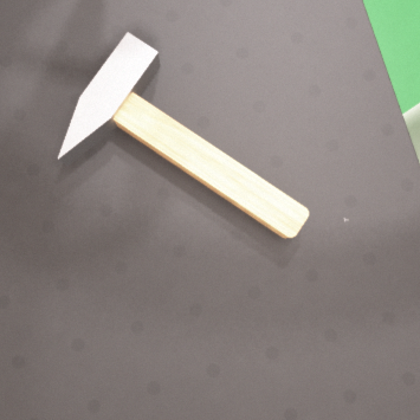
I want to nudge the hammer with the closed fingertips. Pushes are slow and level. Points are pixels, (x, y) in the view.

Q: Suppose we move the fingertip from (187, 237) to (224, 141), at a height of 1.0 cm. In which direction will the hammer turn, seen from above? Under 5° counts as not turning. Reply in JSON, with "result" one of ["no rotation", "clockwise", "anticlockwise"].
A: {"result": "anticlockwise"}
